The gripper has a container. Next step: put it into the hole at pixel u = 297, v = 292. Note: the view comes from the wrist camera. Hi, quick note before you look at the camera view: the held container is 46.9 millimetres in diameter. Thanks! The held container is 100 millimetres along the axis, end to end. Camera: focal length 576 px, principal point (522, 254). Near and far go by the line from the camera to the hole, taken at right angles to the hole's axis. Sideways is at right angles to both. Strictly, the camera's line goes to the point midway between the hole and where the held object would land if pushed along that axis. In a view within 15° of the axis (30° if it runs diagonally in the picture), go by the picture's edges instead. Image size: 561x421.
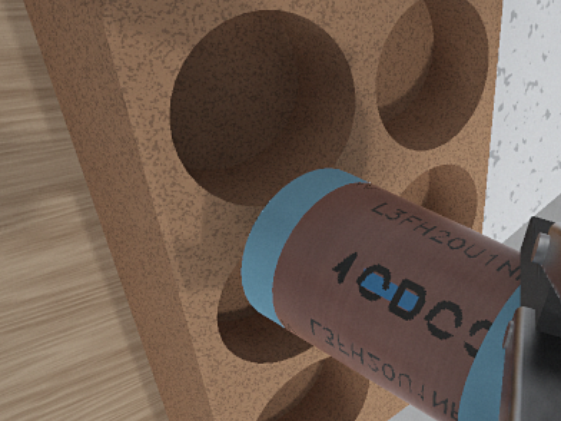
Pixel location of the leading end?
(306, 242)
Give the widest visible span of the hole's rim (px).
171 px
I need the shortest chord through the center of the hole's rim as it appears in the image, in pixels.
115 px
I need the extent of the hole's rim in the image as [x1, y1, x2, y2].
[217, 217, 363, 363]
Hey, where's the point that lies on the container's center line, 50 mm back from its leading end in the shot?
(445, 315)
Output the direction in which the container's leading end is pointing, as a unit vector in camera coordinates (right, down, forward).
[-0.86, -0.39, 0.34]
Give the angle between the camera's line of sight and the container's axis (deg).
51.3°
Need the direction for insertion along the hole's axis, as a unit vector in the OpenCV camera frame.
[-0.78, -0.43, 0.46]
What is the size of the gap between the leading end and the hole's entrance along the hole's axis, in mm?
10.7 mm
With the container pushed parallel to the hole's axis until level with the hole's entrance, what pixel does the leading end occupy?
(285, 227)
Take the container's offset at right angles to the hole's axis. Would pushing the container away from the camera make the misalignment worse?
No
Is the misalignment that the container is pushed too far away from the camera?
No
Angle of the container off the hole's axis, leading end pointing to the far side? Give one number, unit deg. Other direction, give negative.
-6.4
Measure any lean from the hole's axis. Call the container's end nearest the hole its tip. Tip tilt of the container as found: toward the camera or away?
As found, the tip is tilted 6.4° toward the camera.
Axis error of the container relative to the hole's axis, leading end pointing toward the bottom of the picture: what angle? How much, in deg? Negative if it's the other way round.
5.7
